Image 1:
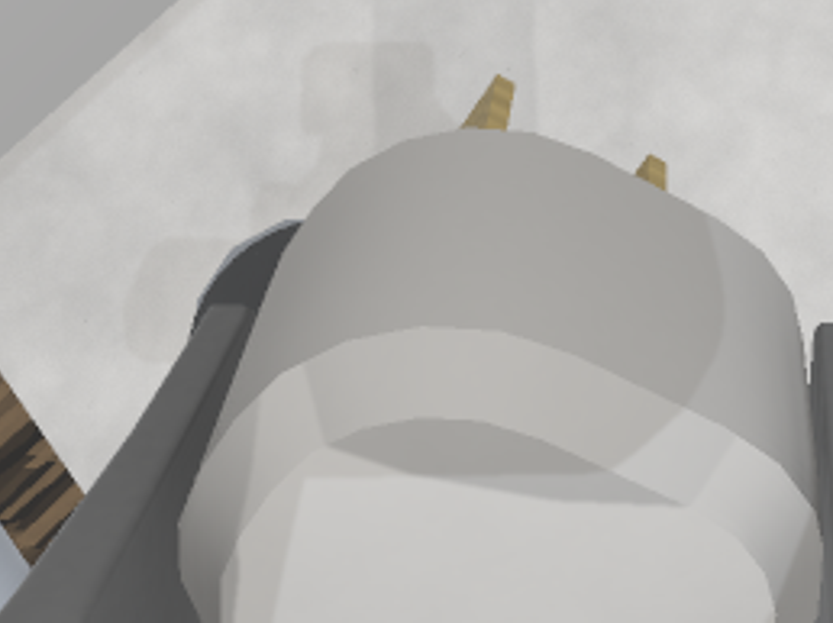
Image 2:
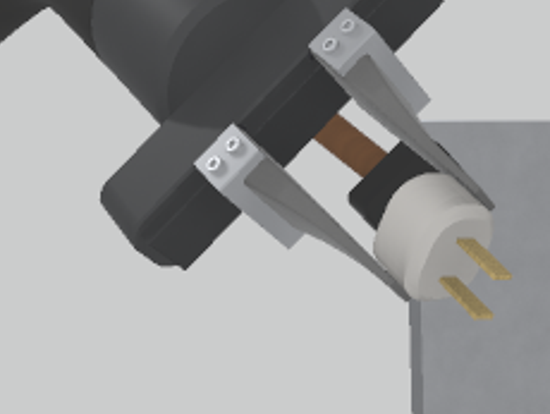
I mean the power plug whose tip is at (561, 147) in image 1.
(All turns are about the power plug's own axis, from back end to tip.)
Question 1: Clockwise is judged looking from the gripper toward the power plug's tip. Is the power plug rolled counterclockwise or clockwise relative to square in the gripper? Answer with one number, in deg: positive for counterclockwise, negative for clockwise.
-31
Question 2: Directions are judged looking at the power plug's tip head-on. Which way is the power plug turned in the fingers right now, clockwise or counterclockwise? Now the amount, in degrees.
counterclockwise, 31 degrees
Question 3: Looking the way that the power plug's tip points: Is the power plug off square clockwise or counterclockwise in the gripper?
clockwise
